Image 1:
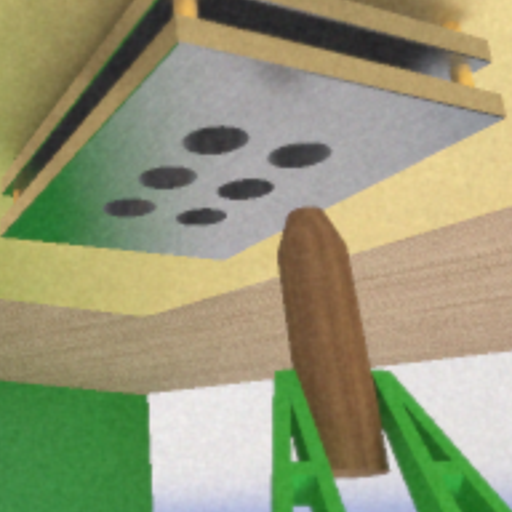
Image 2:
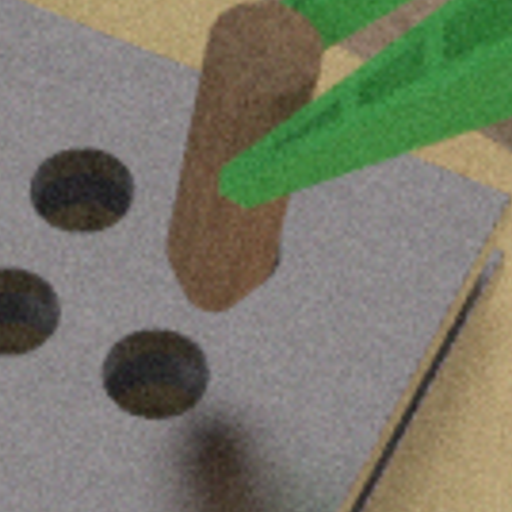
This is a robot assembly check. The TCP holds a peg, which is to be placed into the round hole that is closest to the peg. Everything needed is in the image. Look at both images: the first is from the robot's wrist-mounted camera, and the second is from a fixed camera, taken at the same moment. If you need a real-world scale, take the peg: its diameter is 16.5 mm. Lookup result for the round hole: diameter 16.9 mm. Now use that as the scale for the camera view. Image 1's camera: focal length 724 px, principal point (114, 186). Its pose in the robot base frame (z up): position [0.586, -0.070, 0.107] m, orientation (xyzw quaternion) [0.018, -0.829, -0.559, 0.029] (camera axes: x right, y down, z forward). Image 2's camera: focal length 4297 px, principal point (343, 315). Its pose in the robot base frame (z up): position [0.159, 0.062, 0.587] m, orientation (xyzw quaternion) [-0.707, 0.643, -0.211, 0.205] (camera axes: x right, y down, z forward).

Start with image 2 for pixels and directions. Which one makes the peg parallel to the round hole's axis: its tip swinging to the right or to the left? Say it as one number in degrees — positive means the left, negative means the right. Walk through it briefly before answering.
Tip at (212, 288)
50 mm back along its center line: (256, 89)
If it were straight, that would be at (215, 88)
The difference has a component of 40.8 px to the right
At about 7.02 px/mm, that's 40.8 / 7.02 = 5.8 mm
Its tail end leans asin(5.8 / 50) = 7° that way, so its tip points to the left
Answer: -7
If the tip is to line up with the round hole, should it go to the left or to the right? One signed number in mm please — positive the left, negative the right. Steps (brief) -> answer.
Tip at (212, 288), round hole at (155, 373)
Gap along the axis ≈ 19.6 mm
Pushed straight in, it lands at (211, 360)
Its miss has a component of 55.4 px to the right
Scale that way ≈ 6.43 px/mm
Offset = 55.4 / 6.43 = 8.6 mm
Answer: 8.6
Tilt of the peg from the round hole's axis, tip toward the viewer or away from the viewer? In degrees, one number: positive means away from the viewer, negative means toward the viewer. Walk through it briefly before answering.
Tip at (212, 288)
50 mm back along its center line: (256, 89)
If it were straight, that would be at (215, 88)
The difference has a component of 0.5 px away from the viewer
At about 5.65 px/mm, that's 0.5 / 5.65 = 0.1 mm
Its tail end leans asin(0.1 / 50) = 0° that way
Answer: 0
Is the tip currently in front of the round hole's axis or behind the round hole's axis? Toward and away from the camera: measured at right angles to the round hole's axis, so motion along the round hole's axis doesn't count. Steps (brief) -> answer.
Image 2: tip at (212, 288), round hole at (155, 373)
Image 1: tip at (305, 214), round hole at (299, 155)
Let g be the gap along the axis, d the offset away from image 2's camera, and s the offset to the right in image 2
s ≈ 8.6 mm
In image 2 it looks 12.8 mm out along the axis: 0.55 g + 0.84 d - 0.01 s = 12.8
In image 1 it looks 14.5 mm out along the axis: 0.92 g - 0.1 d - 0.38 s = 14.5
Solving: g = 19.6 mm, d = 2.5 mm
Answer: Behind
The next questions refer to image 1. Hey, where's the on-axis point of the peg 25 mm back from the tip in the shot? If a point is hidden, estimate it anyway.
(321, 312)
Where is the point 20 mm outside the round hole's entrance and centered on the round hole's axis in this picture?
(308, 226)
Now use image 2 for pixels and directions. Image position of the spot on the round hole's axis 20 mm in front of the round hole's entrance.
(155, 300)
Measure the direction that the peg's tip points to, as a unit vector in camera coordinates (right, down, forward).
[-0.15, 0.56, 0.82]
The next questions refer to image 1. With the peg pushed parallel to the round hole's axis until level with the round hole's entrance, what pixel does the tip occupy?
(295, 142)
